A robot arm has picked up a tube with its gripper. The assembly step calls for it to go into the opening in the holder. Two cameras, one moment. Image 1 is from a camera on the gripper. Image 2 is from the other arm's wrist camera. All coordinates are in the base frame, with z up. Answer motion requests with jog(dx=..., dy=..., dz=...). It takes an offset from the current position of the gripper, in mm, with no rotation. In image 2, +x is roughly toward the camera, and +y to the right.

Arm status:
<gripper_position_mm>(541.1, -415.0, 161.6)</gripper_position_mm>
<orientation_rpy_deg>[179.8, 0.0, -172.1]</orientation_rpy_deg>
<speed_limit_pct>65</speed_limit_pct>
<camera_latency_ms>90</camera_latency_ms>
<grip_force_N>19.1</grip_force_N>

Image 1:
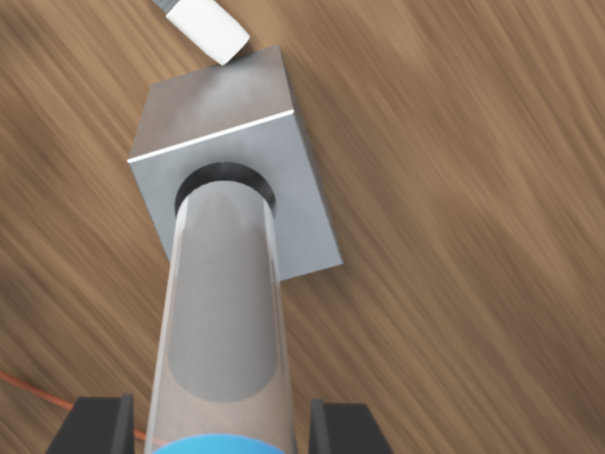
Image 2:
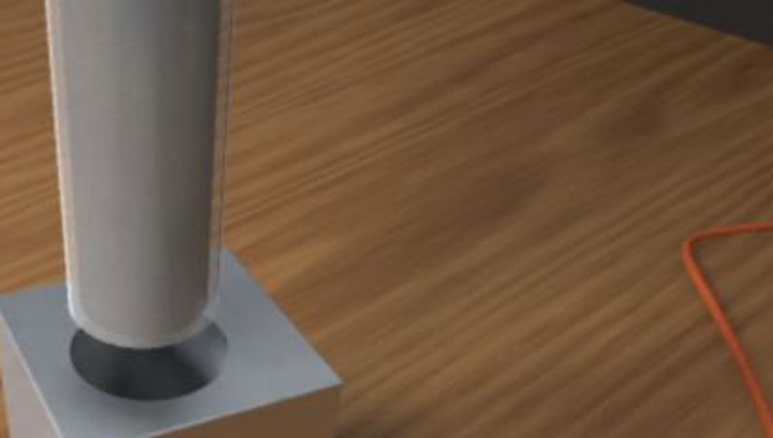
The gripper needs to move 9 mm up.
jog(dx=0.0, dy=0.0, dz=9.0)
